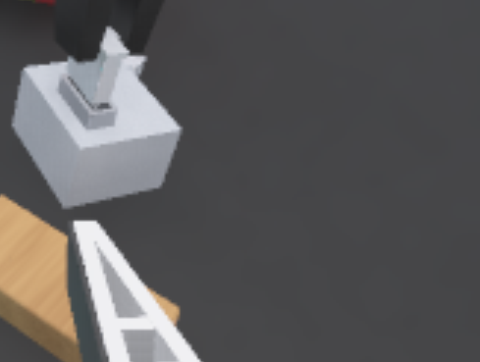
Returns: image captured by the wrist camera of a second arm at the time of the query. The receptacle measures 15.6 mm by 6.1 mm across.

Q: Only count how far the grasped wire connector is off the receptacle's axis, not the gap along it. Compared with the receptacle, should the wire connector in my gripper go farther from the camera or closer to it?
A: It should go farther from the camera.
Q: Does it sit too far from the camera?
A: No.
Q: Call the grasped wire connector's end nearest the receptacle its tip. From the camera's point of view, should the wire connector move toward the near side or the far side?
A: Toward the far side.
